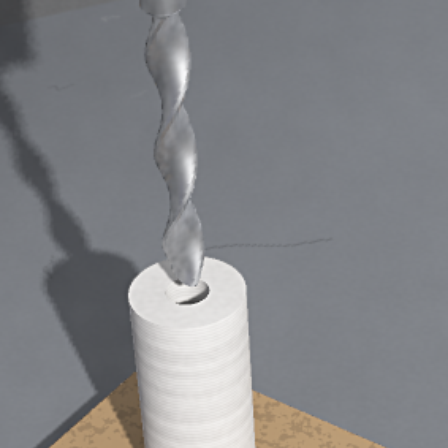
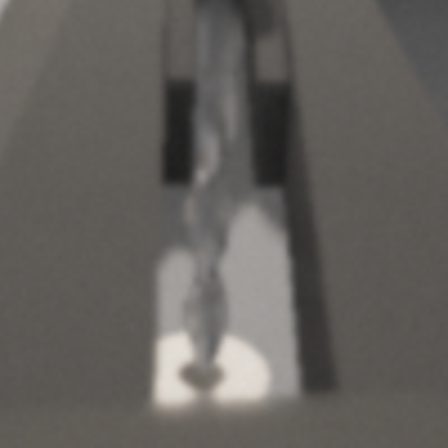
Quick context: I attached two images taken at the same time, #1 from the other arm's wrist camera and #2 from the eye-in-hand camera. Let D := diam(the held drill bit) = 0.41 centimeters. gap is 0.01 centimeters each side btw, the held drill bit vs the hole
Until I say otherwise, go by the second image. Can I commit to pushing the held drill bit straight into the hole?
Yes. It's lined up and straight, so slide it straight in.
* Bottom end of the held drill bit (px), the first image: (185, 275)
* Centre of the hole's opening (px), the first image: (187, 291)
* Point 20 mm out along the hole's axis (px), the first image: (172, 116)
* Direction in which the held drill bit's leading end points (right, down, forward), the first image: [0.05, 0.81, 0.58]
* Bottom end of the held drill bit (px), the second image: (202, 356)
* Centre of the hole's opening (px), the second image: (202, 374)
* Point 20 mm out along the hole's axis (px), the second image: (209, 181)
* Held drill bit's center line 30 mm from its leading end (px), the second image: (214, 54)
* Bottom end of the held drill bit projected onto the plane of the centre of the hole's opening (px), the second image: (202, 374)
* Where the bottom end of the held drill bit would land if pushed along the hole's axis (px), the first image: (187, 291)
